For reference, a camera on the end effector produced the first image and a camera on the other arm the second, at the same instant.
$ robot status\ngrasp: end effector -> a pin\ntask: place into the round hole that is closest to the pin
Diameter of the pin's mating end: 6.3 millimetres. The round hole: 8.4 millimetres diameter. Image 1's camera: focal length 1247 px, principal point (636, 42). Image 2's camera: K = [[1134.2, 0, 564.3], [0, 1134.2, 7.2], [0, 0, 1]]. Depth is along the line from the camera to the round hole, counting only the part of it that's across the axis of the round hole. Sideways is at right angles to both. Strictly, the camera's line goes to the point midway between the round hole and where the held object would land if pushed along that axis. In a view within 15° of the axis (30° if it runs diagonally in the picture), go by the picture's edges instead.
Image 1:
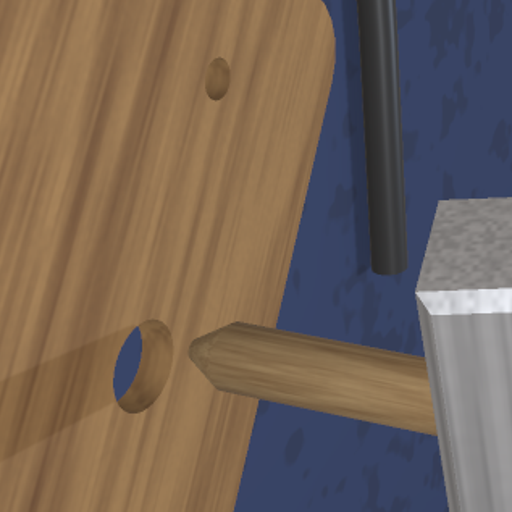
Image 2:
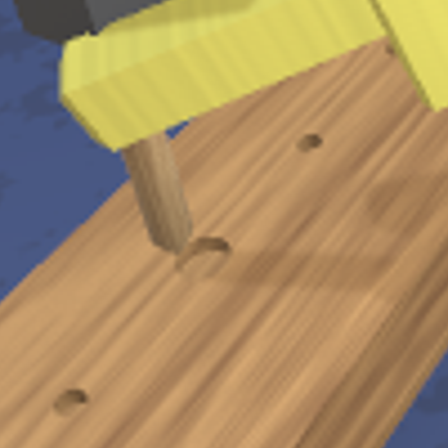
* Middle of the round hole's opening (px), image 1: (144, 366)
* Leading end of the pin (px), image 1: (194, 348)
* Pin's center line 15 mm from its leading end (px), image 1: (340, 378)
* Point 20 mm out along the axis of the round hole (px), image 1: (341, 399)
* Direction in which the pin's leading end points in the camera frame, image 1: [-0.96, -0.11, 0.25]
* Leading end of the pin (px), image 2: (177, 249)
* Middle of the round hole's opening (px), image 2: (203, 258)
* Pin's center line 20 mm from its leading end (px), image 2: (147, 152)
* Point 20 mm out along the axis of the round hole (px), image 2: (175, 167)
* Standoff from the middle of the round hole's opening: 0.3 cm
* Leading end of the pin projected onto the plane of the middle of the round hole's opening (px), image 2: (181, 262)
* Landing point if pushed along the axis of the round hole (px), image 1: (165, 344)

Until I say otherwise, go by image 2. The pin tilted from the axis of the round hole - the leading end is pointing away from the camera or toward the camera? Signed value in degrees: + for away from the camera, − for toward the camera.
-2.5

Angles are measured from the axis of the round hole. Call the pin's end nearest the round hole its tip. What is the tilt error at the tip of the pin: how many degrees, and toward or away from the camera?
2.5° toward the camera
